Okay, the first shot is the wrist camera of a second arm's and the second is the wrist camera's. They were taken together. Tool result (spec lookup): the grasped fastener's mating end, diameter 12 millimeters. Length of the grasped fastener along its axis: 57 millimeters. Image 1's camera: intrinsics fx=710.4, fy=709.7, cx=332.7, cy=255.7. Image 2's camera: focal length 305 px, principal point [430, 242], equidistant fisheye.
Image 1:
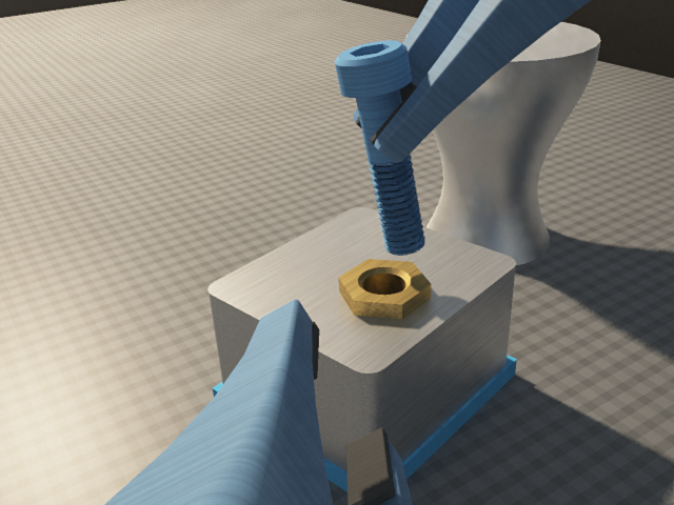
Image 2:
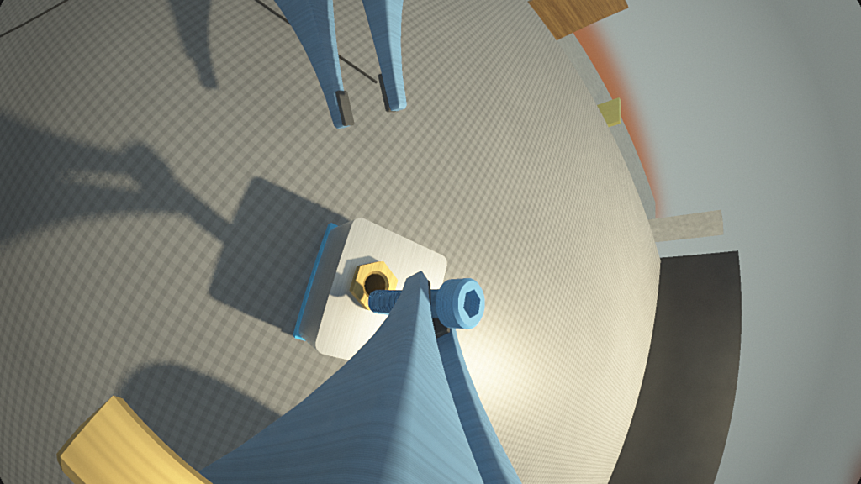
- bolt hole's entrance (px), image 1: [384, 280]
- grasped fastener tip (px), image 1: [405, 245]
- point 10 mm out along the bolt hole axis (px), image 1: [383, 250]
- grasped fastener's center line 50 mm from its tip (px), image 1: [374, 77]
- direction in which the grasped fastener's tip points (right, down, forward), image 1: [0.21, 0.86, 0.47]
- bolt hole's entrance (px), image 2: [376, 285]
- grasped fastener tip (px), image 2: [377, 302]
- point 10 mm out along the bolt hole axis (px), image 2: [385, 286]
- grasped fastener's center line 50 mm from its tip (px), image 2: [456, 303]
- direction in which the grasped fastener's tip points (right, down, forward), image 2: [-0.72, 0.13, 0.68]
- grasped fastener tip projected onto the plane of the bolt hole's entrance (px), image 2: [370, 300]
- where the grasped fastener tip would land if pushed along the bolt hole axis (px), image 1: [405, 269]
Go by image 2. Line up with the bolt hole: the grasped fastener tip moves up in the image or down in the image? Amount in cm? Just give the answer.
up, 0.8 cm
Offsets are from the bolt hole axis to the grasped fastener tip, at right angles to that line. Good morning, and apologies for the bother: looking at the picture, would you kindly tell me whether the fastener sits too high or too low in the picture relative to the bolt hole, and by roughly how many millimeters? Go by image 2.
Too low, by 8 mm
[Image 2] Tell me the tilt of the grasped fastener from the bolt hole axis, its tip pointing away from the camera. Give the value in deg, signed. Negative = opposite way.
-9
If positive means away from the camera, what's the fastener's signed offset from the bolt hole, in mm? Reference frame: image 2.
-3 mm
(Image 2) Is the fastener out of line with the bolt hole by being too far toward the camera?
Yes
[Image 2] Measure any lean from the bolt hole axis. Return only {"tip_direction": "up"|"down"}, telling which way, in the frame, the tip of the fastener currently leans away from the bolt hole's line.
{"tip_direction": "down"}
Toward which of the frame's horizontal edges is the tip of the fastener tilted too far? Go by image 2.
Toward the bottom edge
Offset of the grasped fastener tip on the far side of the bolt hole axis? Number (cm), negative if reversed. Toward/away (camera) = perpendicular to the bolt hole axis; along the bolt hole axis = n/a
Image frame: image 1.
0.6
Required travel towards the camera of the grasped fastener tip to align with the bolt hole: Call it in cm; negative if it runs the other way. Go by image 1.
0.6
